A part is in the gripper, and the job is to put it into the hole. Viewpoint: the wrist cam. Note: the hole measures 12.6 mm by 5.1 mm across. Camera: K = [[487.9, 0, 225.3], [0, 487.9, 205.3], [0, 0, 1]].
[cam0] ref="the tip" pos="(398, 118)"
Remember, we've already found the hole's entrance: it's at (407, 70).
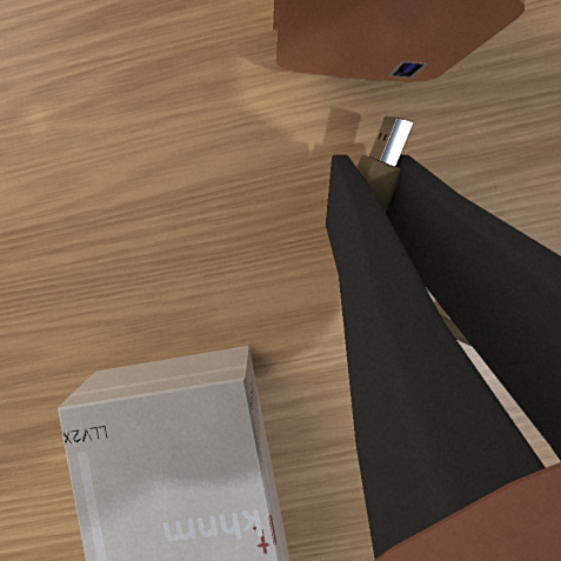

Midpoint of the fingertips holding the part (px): (366, 192)
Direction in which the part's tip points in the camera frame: [0.31, -0.93, -0.21]

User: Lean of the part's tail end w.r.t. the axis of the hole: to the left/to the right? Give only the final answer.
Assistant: Left
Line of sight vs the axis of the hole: 73.7°
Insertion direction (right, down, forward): [0.11, -0.99, -0.01]
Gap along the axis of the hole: 13.7 mm
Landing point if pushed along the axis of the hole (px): (404, 67)

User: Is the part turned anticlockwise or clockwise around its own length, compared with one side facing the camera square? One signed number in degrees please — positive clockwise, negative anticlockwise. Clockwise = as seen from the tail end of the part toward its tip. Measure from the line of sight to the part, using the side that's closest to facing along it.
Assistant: 16.1

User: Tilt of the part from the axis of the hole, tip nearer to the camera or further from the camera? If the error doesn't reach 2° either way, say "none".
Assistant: Nearer

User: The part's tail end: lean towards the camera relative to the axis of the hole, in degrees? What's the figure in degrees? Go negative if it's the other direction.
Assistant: -7.6
